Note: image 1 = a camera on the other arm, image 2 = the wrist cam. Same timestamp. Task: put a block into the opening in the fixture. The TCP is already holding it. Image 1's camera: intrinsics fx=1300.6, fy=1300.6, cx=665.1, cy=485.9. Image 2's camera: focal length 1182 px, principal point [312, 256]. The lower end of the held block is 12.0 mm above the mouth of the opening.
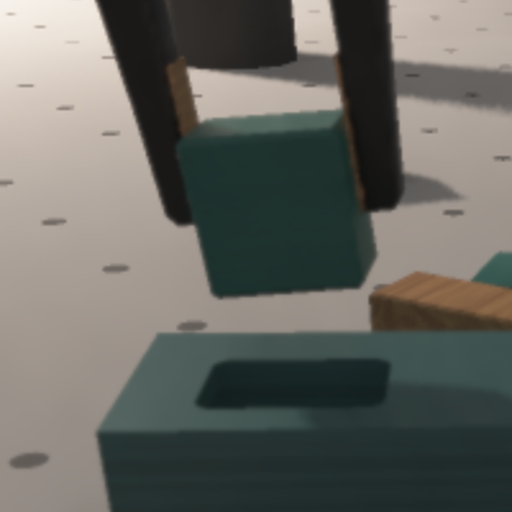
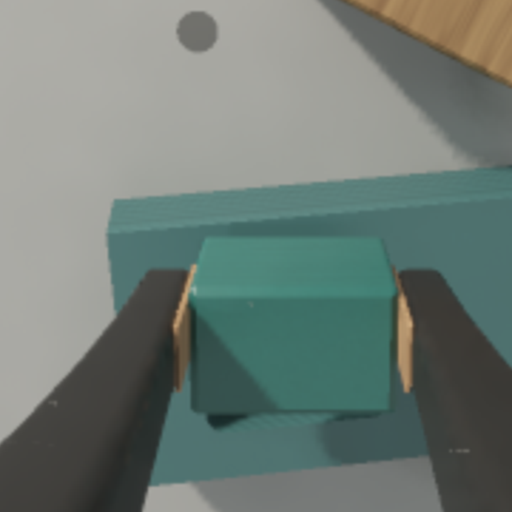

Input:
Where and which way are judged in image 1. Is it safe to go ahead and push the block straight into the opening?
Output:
Not yet. Tilt the block's back end 6° to the right, pivoting on its leading end. Turn it 4° anticlockwise, as seen from its back end. Move the block 1.7 mm to the left and 14.8 mm nearer to the camera. Then slide it straight in.

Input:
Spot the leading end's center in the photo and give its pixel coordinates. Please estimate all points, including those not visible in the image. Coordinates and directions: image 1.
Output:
[298, 279]

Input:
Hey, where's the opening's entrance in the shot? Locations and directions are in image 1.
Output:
[296, 382]

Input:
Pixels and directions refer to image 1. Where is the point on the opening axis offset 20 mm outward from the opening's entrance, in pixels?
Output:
[284, 260]

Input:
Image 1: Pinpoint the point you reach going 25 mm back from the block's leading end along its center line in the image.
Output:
[266, 125]

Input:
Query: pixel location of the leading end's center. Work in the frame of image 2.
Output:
[293, 291]

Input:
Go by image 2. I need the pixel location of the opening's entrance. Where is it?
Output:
[296, 363]

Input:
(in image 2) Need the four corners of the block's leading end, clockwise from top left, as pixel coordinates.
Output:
[211, 242], [376, 243], [374, 339], [212, 339]

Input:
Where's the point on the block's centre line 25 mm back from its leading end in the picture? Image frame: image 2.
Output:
[293, 352]

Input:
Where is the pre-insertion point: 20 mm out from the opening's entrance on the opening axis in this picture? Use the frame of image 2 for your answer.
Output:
[312, 413]

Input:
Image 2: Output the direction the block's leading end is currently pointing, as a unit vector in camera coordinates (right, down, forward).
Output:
[-0.01, -0.26, 0.97]

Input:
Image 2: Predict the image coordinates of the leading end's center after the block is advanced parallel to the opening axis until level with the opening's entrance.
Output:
[285, 268]

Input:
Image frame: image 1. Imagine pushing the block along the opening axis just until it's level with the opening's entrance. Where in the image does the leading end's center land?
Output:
[304, 348]

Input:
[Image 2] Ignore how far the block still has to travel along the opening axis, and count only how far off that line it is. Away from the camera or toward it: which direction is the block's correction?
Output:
Away from the camera.

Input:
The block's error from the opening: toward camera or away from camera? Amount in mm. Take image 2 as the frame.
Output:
Toward camera, 14.6 mm.
